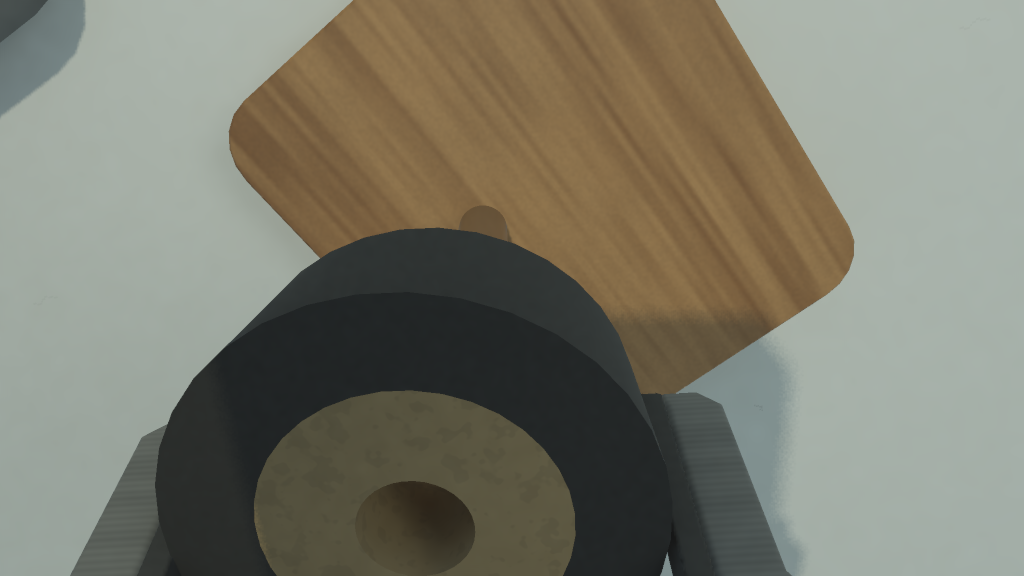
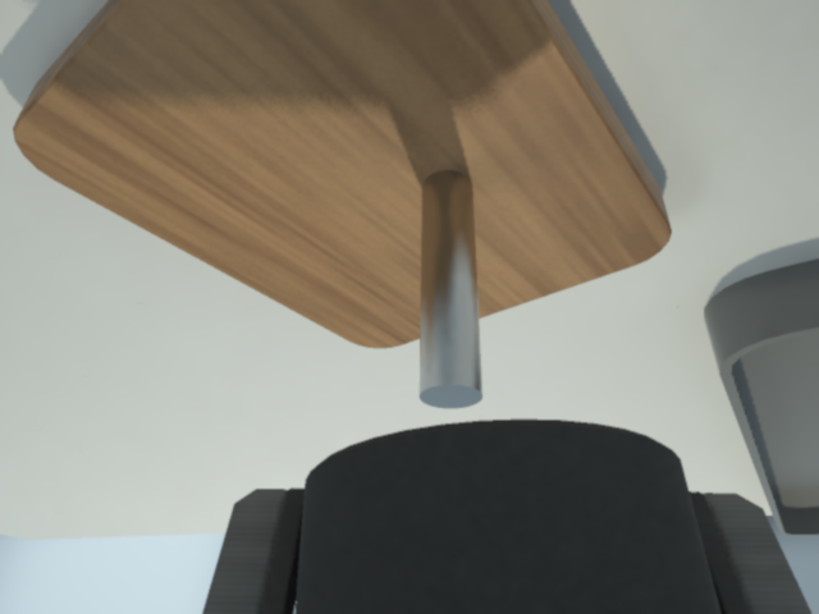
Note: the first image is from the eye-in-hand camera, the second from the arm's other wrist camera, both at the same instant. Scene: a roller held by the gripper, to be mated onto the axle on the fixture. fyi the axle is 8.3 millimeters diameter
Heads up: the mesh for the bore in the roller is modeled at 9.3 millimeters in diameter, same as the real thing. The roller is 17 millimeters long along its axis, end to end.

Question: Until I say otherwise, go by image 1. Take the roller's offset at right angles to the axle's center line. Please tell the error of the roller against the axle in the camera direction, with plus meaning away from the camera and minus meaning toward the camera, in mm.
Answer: +6.6 mm

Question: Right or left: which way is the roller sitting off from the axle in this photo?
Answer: left

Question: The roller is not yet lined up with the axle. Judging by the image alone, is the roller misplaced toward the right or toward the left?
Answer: Toward the left

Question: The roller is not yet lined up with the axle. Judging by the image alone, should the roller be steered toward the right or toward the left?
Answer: Toward the right

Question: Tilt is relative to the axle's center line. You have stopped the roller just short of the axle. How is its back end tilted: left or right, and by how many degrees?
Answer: Left, 2°

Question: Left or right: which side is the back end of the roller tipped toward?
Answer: Left
